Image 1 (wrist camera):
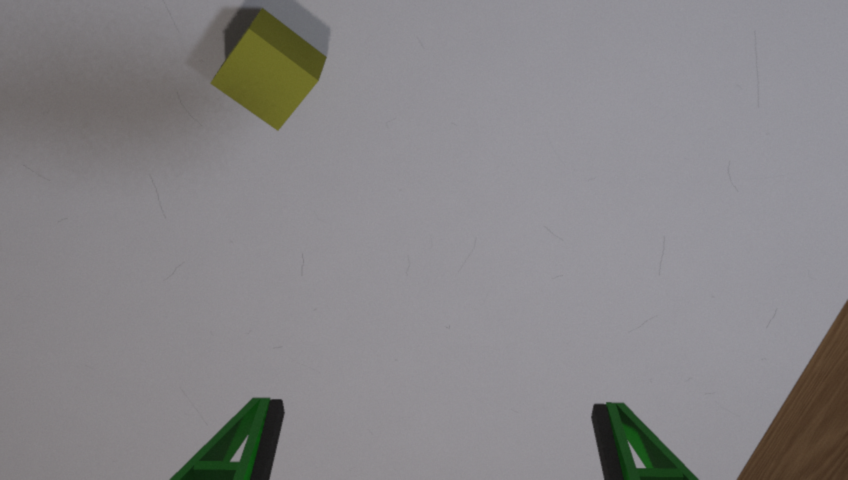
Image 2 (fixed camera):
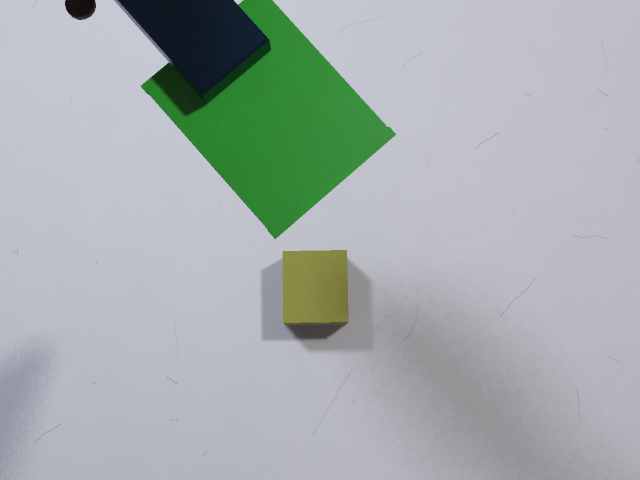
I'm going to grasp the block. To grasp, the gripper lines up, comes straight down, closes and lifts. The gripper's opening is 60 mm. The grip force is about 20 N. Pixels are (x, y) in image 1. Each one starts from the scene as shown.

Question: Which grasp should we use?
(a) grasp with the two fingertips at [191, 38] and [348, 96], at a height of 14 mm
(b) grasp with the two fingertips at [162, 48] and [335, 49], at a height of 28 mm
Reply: (a)

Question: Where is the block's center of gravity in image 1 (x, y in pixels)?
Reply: [270, 69]

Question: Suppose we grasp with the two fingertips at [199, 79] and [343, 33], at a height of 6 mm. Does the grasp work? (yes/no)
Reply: yes

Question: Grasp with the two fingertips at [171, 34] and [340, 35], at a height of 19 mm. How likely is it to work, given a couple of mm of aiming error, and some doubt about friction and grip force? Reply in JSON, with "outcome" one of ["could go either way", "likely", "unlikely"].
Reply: {"outcome": "unlikely"}

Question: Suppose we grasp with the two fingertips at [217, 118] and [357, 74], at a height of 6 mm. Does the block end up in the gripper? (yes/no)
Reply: no
